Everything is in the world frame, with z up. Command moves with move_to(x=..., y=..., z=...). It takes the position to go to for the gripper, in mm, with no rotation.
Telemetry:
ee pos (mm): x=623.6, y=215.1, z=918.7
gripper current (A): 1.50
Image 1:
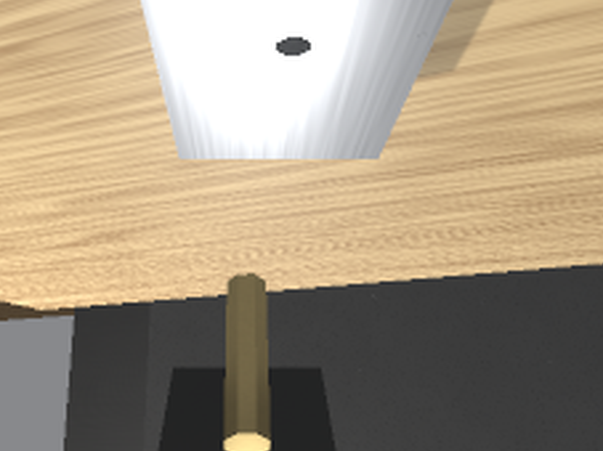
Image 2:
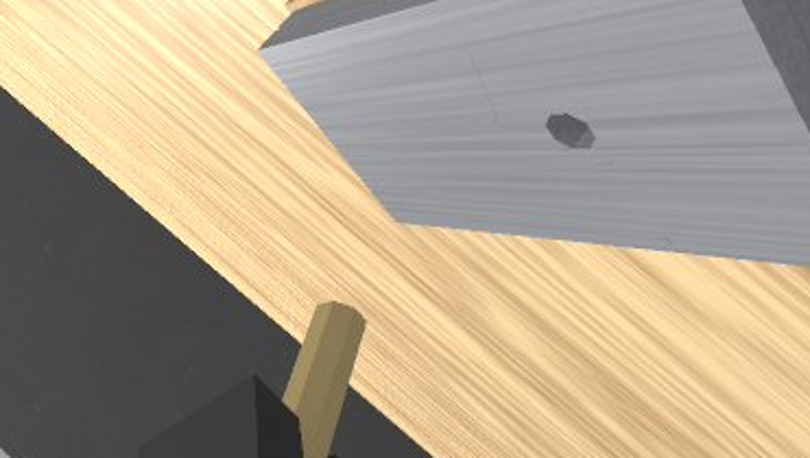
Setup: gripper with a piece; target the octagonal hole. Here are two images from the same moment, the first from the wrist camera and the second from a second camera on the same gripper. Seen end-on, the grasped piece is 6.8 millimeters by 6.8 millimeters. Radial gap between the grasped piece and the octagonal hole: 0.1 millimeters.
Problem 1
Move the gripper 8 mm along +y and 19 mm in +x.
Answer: move_to(x=642.6, y=223.1, z=918.7)
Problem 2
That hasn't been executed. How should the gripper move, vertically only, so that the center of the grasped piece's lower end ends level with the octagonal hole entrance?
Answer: move_to(x=623.6, y=215.1, z=873.9)
